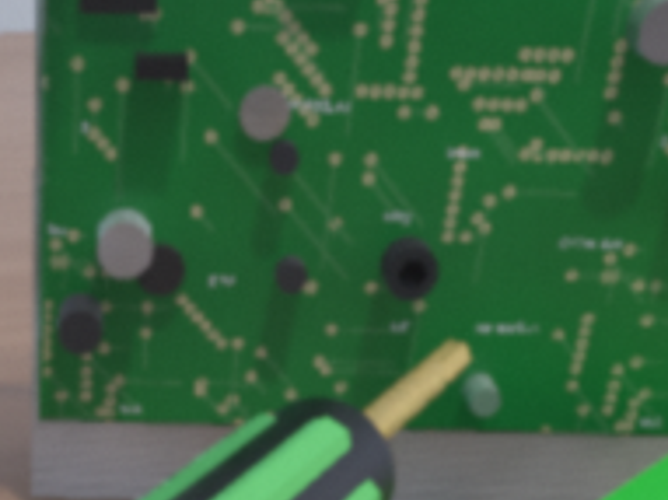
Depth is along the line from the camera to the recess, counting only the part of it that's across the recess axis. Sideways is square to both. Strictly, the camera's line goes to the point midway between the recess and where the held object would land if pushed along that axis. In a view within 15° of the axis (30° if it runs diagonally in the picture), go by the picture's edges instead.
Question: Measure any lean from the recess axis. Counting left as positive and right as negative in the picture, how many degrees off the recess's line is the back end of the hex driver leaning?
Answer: 20°
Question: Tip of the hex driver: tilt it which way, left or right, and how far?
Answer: 20° to the left
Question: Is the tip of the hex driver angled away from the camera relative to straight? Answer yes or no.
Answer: yes
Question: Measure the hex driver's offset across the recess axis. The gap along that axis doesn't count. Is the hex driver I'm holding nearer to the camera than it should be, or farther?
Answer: It's nearer than it should be.
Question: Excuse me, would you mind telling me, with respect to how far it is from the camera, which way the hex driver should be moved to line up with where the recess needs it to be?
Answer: Farther from the camera
